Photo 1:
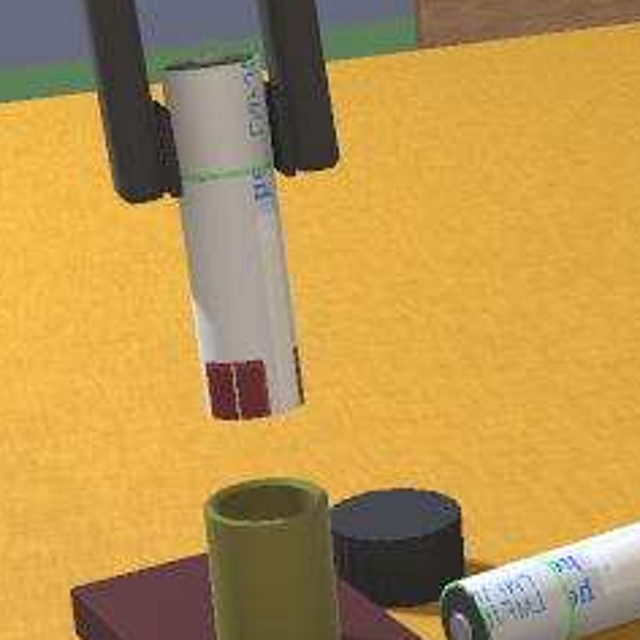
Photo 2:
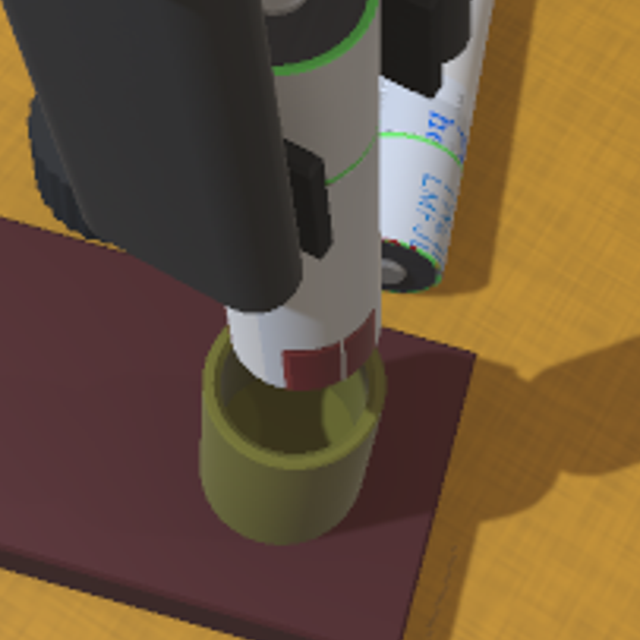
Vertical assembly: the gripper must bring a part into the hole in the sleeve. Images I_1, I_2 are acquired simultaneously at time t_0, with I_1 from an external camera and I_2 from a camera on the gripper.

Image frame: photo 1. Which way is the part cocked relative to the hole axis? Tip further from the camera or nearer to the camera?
Nearer

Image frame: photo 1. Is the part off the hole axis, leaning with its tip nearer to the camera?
Yes

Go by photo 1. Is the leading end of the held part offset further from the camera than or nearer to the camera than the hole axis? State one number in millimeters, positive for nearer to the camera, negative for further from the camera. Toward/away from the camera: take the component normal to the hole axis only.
0.1

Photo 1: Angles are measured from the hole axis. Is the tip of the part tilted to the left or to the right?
The tip is tilted to the right.

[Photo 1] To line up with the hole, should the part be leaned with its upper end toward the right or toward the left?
Its upper end should be leaned toward the right.
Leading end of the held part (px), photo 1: (256, 408)
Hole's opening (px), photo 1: (265, 499)
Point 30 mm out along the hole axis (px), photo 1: (250, 350)
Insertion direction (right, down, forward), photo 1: [0.10, 0.94, 0.34]
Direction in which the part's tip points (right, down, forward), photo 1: [0.14, 0.96, 0.23]
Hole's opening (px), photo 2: (295, 380)
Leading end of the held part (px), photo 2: (305, 322)
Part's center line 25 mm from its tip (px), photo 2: (295, 217)
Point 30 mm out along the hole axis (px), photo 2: (311, 280)
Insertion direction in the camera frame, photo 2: [-0.14, 0.50, 0.86]
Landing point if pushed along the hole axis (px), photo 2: (295, 381)
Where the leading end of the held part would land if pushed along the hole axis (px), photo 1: (265, 500)
